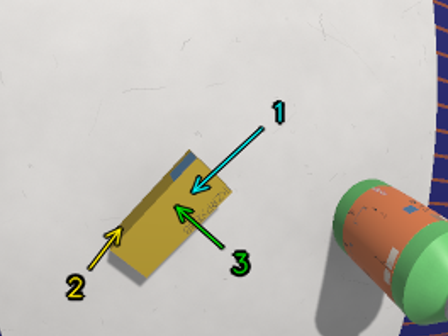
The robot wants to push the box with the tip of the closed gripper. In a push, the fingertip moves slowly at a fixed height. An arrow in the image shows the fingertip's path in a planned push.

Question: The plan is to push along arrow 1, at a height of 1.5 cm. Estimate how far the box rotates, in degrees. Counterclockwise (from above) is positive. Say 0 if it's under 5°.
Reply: 0
